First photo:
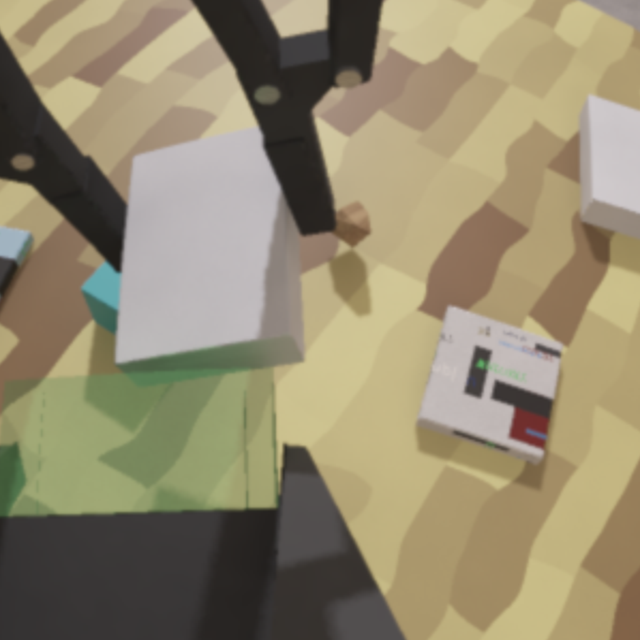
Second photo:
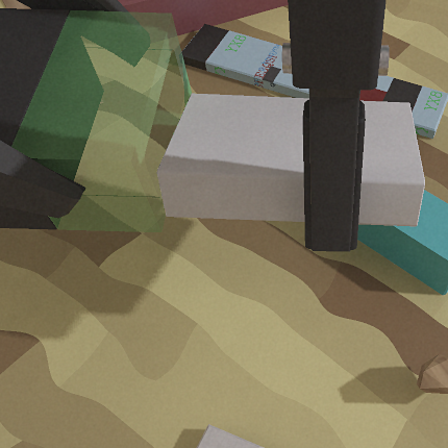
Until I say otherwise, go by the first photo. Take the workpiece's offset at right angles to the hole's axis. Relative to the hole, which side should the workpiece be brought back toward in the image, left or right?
Left

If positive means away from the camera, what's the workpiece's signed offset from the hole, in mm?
-5.4 mm

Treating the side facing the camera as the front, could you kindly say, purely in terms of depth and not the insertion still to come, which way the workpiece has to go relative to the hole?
Toward the back

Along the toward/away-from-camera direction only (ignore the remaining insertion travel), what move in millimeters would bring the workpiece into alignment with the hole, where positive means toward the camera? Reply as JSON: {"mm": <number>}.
{"mm": -5.4}
